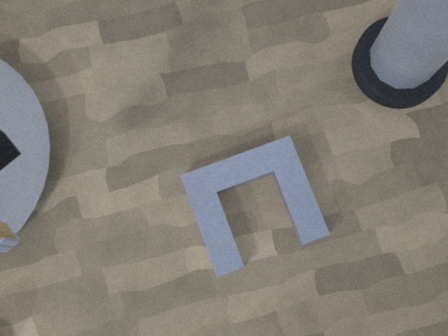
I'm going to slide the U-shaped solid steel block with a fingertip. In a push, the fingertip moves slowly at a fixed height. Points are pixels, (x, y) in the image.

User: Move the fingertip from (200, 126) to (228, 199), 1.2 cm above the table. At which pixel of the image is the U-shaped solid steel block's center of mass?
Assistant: (250, 197)

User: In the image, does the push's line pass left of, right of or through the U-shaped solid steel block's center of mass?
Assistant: Left of it

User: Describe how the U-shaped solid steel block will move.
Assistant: It slides, and turns counterclockwise by about 25° (seen from above).
